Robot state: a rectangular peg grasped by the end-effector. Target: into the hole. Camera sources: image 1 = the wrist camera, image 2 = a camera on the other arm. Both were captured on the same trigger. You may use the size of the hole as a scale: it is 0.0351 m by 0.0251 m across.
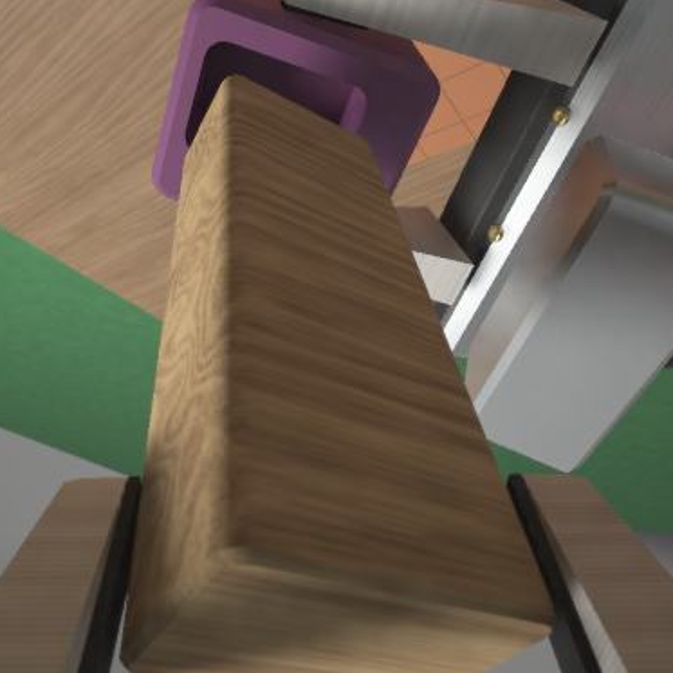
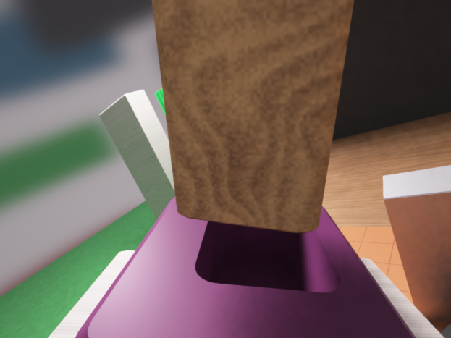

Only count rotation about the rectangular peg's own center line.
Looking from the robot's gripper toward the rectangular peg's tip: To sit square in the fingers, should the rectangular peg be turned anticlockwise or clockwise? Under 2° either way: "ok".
Anticlockwise

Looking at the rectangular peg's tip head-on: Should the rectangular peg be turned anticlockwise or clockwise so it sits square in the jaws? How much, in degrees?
29° clockwise

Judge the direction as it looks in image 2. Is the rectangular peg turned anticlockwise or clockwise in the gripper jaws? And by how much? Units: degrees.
29° clockwise

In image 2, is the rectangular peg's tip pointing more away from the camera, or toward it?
Away
